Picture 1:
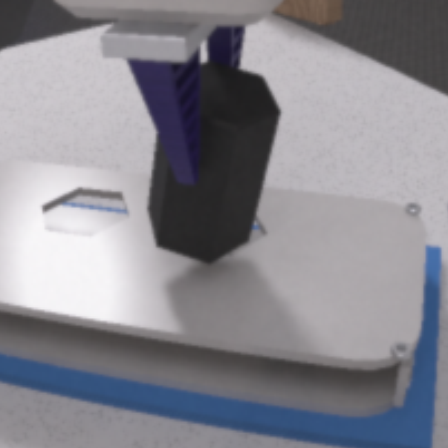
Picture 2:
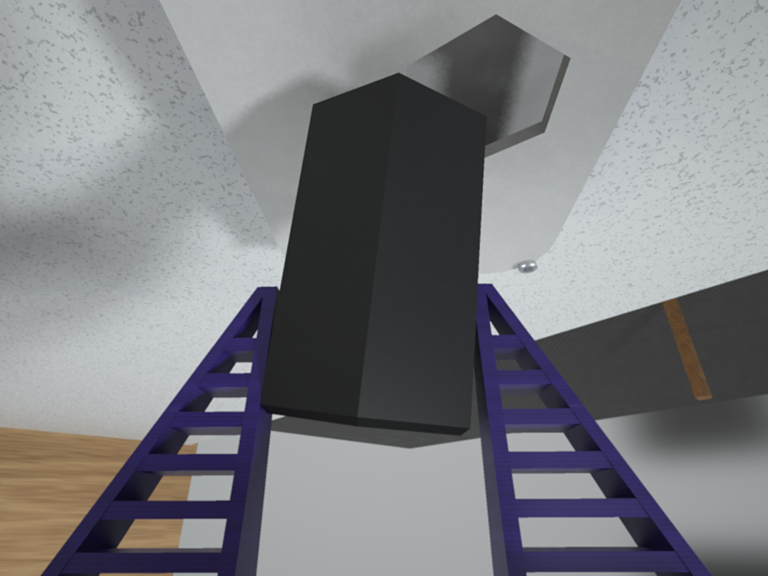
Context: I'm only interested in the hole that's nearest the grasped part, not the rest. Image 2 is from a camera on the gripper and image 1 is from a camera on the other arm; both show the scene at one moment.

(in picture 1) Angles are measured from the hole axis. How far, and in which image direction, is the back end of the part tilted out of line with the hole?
10° to the right

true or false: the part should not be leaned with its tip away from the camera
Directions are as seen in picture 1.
true

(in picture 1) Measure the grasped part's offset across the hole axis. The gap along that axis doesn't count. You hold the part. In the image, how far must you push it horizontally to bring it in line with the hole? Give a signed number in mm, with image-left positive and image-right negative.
-7.0 mm

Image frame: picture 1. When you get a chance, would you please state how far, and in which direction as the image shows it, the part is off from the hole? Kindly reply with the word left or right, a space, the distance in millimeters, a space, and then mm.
left 7.0 mm

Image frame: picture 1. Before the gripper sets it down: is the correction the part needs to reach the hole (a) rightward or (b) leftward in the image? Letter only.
a

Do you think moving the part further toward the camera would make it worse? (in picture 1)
Yes

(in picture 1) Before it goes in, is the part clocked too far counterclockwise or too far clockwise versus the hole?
clockwise

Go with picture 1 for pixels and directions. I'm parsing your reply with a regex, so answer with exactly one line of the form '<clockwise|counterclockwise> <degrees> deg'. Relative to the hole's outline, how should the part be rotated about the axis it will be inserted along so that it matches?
counterclockwise 2 deg
